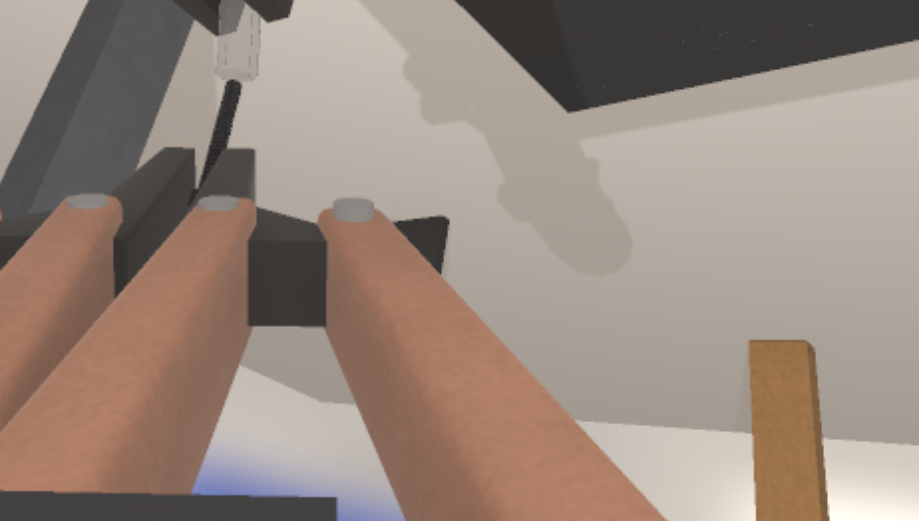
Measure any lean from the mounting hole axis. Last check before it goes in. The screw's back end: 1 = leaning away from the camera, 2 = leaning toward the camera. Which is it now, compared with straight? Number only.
2
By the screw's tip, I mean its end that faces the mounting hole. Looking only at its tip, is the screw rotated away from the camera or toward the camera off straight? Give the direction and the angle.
Away from the camera, 14°
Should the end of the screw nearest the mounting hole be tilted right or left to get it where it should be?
left
